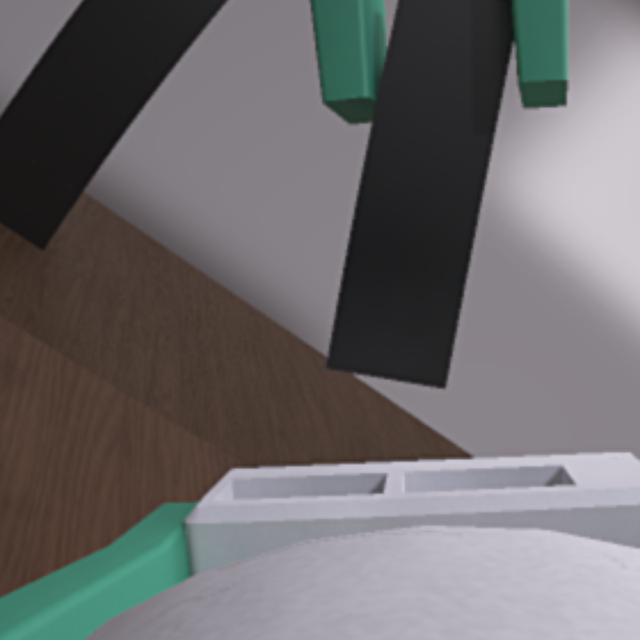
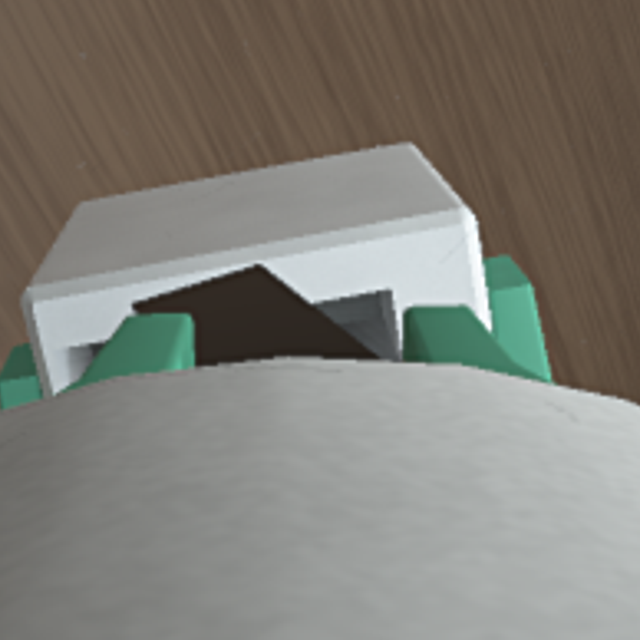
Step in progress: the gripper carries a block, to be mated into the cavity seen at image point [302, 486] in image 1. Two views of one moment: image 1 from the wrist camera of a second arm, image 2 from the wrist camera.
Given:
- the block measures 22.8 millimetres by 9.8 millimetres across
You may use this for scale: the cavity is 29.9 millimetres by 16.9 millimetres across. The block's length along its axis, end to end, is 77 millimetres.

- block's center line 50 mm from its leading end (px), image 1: [434, 120]
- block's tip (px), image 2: [203, 310]
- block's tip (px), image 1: [385, 376]
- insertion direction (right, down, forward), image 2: [-0.14, -0.23, 0.96]
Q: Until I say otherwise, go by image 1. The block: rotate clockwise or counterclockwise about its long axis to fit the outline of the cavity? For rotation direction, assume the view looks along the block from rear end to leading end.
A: clockwise
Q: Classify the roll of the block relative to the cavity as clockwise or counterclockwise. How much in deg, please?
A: counterclockwise, 4 degrees
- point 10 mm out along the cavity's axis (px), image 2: [138, 397]
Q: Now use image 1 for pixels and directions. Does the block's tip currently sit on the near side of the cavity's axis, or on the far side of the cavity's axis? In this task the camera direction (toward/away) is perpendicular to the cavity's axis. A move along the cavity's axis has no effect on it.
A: far side
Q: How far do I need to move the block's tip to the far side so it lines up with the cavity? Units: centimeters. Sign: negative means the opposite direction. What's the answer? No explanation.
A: -1.40
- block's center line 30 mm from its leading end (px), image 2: [241, 354]
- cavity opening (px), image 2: [142, 379]
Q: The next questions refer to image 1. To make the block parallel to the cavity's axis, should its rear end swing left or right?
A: left
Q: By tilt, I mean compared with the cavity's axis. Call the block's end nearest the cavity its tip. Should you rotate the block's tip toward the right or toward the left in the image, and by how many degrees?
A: Toward the right, 13°
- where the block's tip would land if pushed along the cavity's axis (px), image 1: [389, 464]
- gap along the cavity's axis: 1.73 cm
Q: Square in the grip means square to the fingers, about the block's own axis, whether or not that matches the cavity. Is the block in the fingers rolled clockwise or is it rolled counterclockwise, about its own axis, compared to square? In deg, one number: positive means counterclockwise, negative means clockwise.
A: 13
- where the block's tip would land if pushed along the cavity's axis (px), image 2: [205, 284]
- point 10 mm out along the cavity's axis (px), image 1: [298, 431]
